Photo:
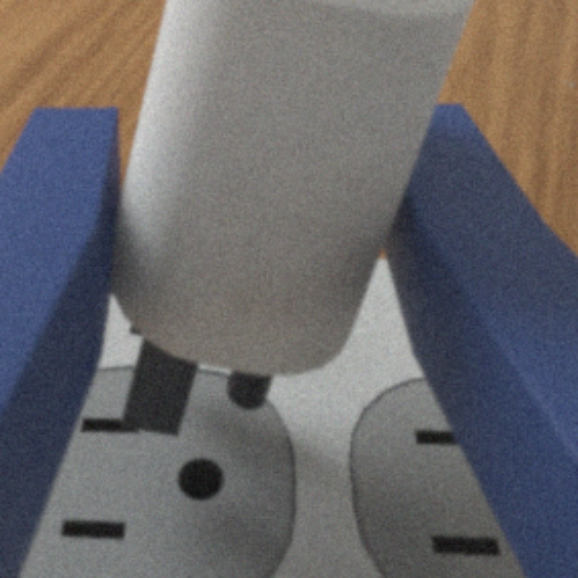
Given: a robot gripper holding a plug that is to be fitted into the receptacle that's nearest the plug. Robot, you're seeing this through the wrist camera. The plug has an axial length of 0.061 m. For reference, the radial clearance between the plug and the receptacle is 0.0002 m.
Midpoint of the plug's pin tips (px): (195, 387)
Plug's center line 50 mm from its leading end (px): (305, 17)
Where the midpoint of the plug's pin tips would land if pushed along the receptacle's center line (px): (196, 423)
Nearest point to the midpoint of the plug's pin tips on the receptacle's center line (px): (145, 439)
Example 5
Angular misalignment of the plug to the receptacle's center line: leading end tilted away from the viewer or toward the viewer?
Away
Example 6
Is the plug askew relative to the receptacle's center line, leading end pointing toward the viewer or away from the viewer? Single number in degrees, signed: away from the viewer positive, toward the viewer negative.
+1.9
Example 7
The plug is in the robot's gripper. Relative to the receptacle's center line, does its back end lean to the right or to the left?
Right
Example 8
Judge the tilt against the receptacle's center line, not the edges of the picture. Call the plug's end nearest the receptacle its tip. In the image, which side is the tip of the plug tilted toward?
Left
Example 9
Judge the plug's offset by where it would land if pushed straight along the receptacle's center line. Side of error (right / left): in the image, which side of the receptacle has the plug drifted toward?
Right
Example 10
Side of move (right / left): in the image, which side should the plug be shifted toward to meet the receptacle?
Left
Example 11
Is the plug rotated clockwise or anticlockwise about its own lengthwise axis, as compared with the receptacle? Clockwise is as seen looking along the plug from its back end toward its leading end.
Anticlockwise
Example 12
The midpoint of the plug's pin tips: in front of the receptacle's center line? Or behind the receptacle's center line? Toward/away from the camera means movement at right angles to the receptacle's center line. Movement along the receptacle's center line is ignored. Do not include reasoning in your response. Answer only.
Behind
